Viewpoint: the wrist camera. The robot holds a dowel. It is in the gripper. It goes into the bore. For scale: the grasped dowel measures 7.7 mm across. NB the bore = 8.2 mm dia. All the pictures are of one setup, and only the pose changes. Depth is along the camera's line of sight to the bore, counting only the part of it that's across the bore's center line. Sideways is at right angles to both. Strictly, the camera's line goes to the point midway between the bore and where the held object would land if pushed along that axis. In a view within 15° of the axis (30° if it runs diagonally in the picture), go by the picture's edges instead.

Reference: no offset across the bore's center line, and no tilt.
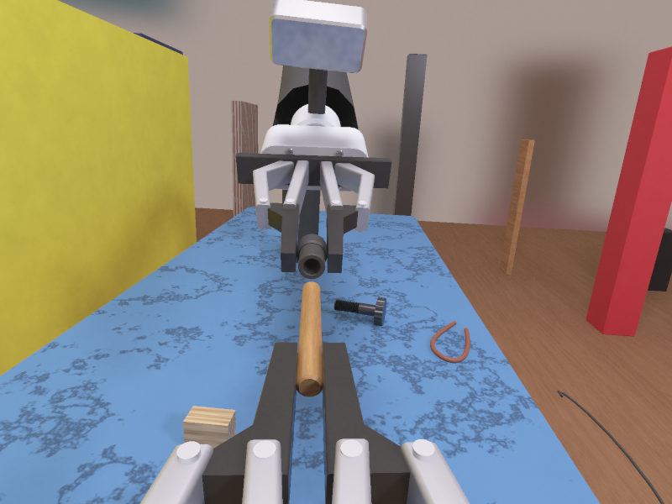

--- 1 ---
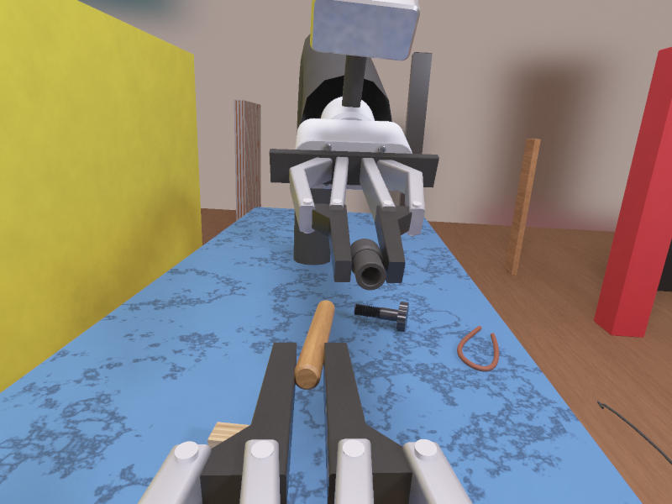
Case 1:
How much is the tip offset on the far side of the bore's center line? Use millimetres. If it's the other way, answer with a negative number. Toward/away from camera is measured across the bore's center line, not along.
+10.6
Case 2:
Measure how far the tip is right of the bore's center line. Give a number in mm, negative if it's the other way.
-21.1
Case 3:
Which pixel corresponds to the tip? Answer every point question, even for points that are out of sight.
(326, 308)
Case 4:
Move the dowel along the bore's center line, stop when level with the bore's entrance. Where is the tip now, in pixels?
(326, 307)

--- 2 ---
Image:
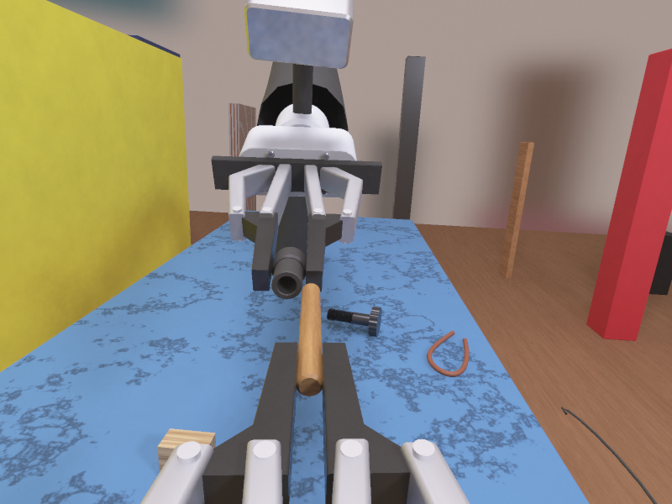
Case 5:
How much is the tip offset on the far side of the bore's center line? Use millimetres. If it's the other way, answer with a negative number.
+1.3
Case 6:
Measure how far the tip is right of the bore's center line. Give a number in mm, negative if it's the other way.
+10.3
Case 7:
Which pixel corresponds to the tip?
(311, 290)
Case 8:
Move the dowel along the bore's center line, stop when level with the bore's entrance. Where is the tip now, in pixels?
(311, 290)

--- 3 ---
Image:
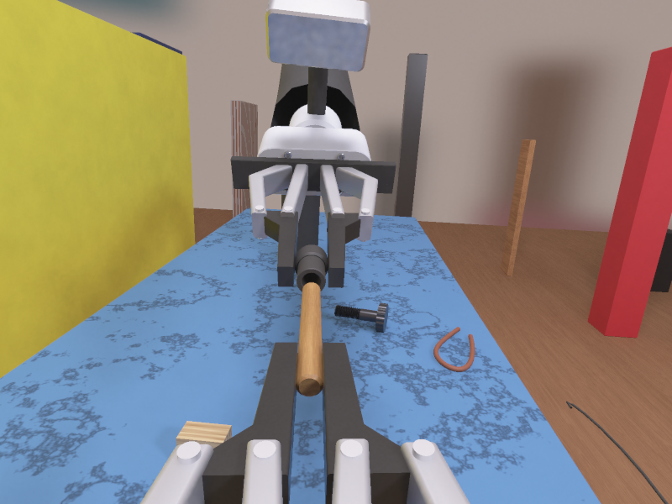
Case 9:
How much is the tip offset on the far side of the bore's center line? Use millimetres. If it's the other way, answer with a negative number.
+0.1
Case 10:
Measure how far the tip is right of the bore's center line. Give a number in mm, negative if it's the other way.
+0.2
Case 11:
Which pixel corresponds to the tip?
(311, 289)
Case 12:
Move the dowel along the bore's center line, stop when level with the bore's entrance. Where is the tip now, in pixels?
(311, 282)

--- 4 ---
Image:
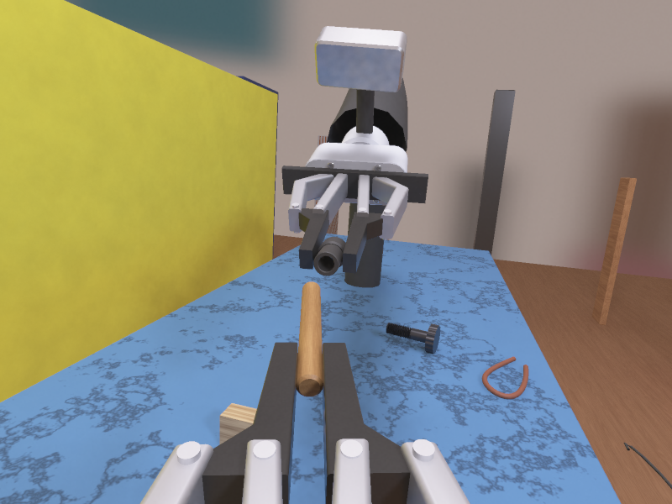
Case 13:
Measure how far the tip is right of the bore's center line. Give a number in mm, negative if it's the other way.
+0.2
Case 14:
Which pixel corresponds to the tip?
(311, 289)
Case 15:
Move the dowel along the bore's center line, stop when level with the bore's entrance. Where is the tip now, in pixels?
(326, 264)

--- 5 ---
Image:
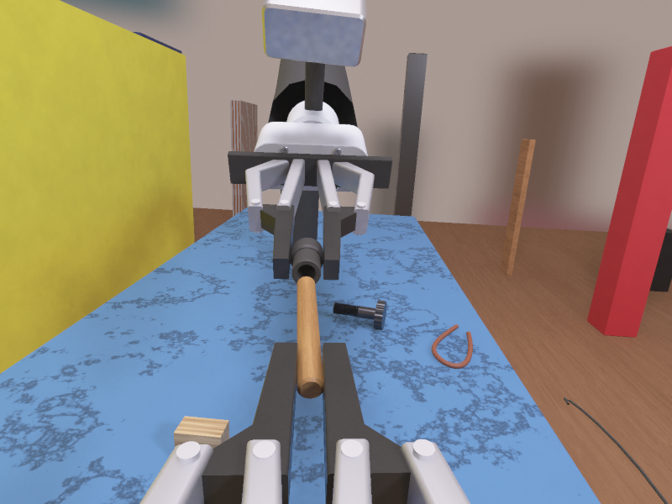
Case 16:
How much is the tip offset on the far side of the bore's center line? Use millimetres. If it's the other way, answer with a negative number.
+0.1
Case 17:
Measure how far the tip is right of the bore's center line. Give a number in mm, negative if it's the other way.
+0.1
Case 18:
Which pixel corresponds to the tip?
(306, 283)
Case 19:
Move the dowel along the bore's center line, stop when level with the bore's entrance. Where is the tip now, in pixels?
(306, 274)

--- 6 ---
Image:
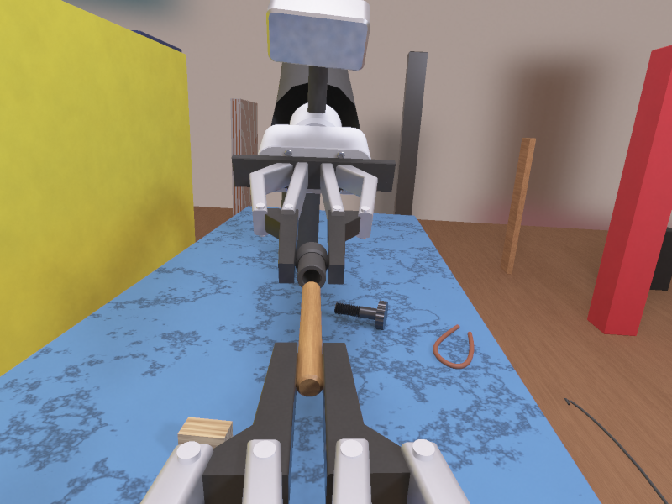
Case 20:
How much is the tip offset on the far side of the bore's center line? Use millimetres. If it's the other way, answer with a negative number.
+0.1
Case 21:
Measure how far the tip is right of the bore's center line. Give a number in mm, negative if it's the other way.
0.0
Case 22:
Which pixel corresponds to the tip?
(311, 289)
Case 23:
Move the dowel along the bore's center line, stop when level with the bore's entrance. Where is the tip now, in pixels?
(311, 278)

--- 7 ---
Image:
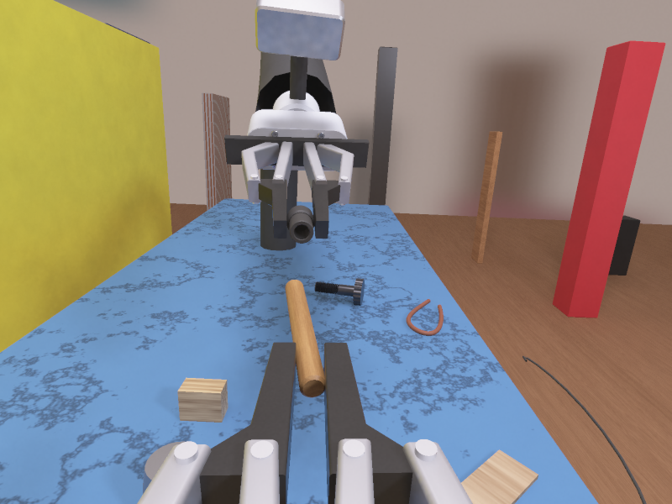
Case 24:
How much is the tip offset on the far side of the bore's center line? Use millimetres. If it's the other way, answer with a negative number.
+6.0
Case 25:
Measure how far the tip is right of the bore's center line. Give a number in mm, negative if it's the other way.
-5.5
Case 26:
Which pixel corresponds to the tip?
(294, 286)
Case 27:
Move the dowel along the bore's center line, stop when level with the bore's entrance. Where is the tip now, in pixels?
(292, 243)
